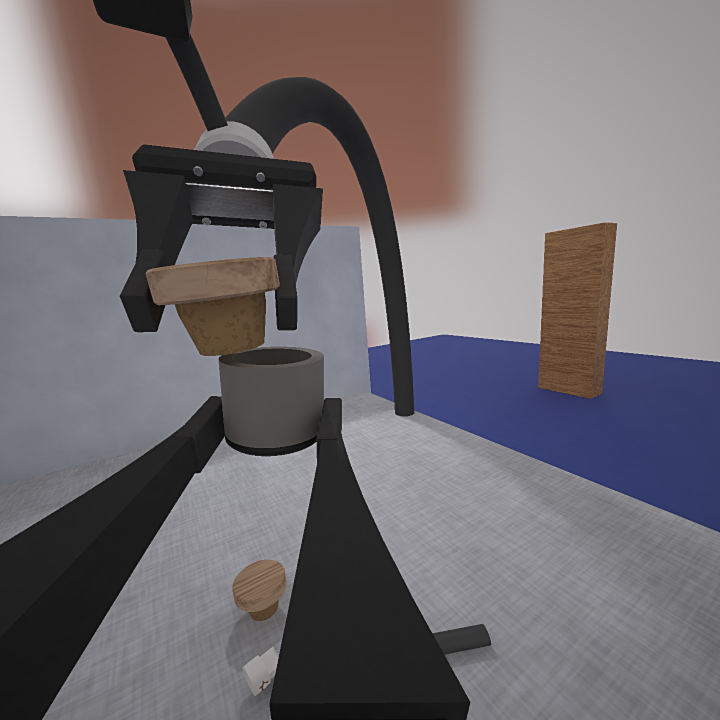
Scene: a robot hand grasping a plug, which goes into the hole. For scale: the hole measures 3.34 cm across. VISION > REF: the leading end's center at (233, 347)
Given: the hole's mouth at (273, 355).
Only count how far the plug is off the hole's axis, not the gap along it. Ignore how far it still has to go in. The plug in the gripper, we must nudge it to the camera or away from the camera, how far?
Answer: Away from the camera, 4.1 mm.
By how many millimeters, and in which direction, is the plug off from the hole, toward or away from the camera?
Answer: 4.1 mm toward the camera
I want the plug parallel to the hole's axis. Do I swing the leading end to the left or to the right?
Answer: left
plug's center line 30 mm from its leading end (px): (215, 271)
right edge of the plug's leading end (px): (264, 342)
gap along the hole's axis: 5.1 mm
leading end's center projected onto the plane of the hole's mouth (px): (234, 359)
